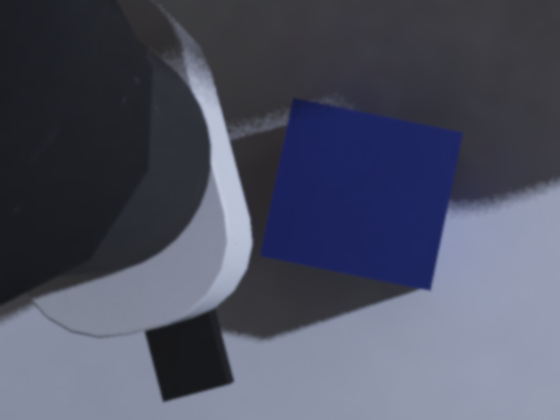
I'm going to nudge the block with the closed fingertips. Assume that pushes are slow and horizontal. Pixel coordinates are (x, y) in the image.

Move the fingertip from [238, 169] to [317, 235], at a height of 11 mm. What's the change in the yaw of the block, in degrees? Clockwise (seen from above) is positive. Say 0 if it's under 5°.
-28
